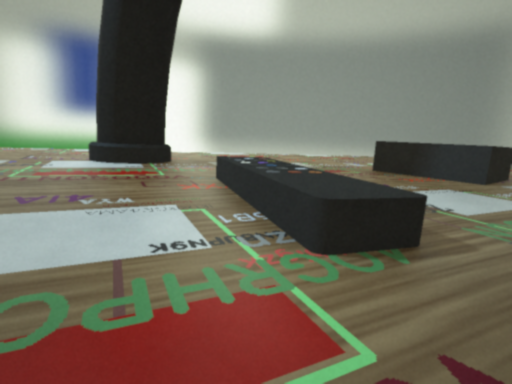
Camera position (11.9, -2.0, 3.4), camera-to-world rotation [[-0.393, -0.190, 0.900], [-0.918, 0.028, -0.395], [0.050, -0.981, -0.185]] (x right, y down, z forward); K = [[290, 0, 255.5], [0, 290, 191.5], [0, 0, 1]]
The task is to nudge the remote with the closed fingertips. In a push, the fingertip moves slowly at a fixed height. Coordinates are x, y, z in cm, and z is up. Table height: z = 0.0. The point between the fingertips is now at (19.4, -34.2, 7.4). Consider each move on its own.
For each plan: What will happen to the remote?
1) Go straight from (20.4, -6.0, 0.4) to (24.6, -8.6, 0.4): It slides, and turns counterclockwise by about 15° (seen from above).
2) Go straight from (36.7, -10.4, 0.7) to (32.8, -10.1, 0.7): It slides along with almost no turn.
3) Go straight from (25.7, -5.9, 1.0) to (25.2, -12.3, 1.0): It slides, and turns counterclockwise by about 35° (seen from above).
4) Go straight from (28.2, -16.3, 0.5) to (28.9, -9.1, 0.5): It slides, and turns counterclockwise by about 25° (seen from above).
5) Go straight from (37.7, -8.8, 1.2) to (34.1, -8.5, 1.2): It slides along with almost no turn.
